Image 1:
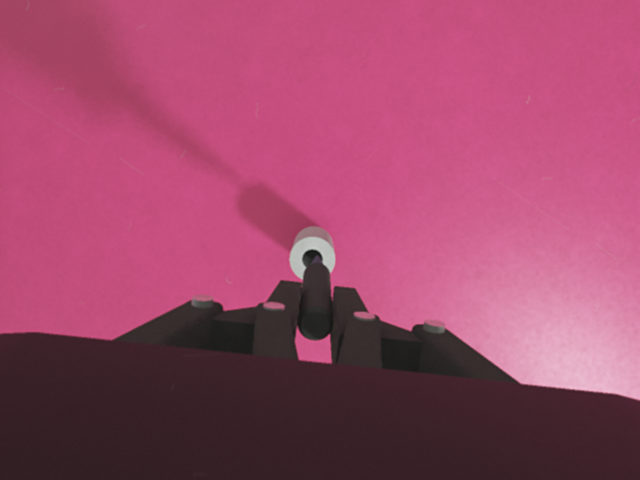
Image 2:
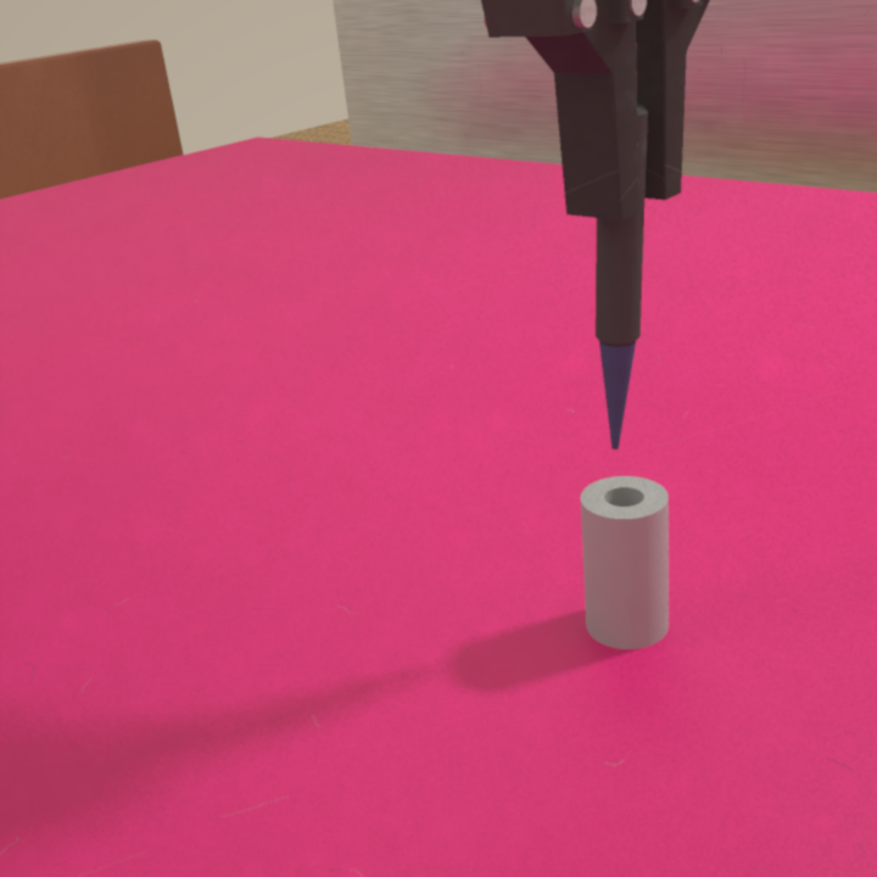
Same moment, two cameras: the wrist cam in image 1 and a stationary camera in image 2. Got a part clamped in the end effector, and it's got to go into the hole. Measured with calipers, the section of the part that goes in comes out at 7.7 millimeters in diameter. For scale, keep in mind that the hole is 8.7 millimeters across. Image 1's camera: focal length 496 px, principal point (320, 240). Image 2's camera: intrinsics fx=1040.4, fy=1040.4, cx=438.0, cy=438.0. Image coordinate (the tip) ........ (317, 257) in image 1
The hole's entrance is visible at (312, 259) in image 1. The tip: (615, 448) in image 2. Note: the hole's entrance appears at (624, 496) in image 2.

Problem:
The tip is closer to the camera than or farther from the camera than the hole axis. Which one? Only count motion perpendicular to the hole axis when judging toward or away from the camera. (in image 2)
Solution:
farther
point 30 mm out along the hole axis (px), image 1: (311, 275)
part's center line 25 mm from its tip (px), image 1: (316, 274)
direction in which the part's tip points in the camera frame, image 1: [0.00, -0.20, 0.98]
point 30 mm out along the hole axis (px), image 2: (621, 370)
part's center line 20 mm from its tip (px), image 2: (617, 363)
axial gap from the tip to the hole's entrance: 10.4 mm
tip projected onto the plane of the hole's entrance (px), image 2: (616, 489)
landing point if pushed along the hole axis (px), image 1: (317, 252)
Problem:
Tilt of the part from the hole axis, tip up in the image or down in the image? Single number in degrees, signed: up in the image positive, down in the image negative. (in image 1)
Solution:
3
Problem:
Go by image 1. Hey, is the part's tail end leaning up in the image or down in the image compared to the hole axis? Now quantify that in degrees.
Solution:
3 deg down
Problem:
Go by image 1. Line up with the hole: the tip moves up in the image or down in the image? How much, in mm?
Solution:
2.9 mm down
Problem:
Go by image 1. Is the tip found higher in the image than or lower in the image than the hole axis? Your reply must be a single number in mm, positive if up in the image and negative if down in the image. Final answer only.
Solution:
2.9
